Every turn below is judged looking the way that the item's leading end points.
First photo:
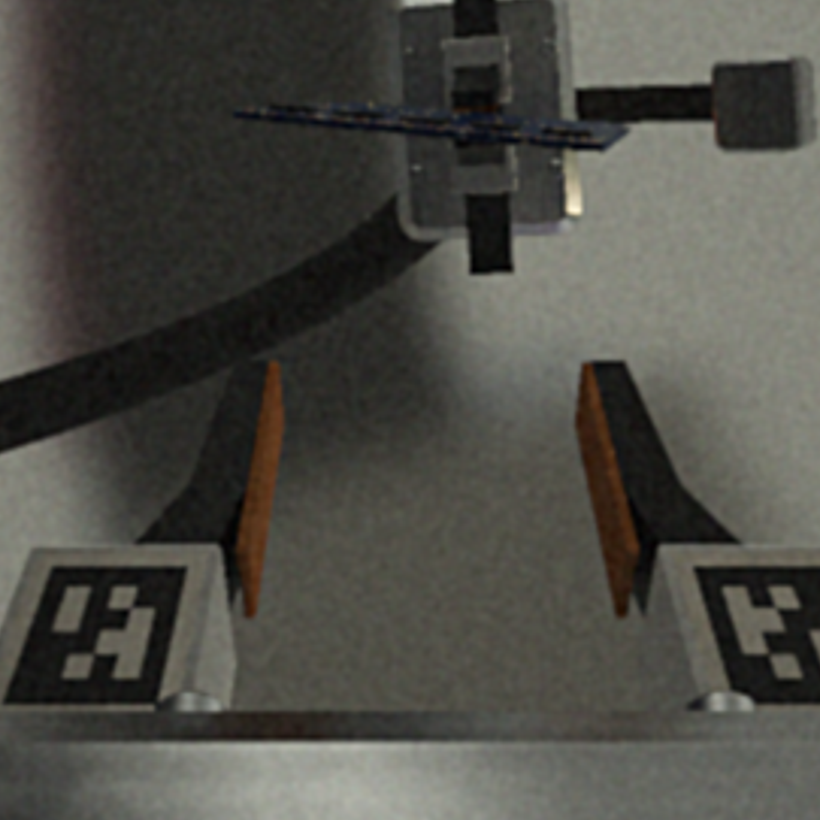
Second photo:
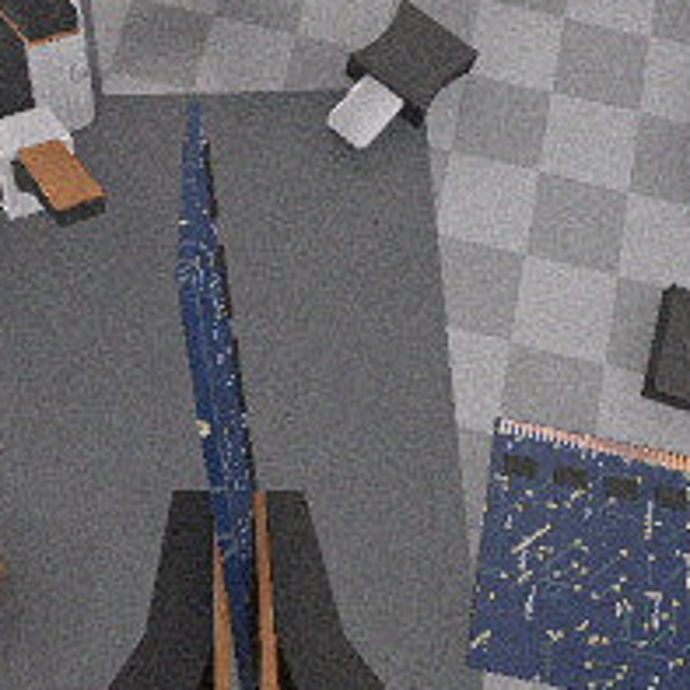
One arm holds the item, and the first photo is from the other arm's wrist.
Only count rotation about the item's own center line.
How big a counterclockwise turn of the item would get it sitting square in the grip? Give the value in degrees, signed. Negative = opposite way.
-8
